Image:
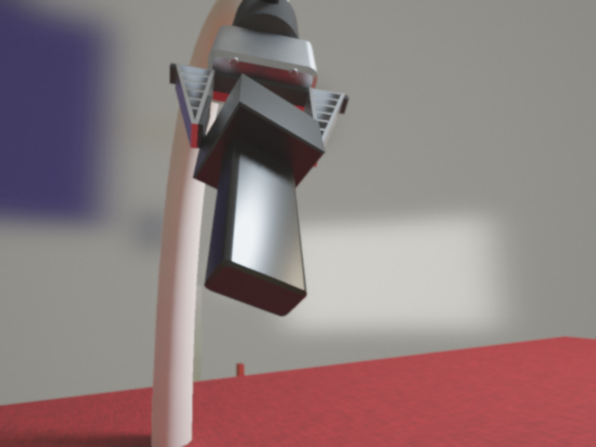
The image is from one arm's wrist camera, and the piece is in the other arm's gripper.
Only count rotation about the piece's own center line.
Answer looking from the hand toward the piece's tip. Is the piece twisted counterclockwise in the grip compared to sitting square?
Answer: yes

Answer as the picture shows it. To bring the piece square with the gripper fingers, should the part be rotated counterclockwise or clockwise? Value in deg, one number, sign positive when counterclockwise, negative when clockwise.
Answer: 23

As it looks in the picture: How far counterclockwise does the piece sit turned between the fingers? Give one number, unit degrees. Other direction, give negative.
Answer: -23
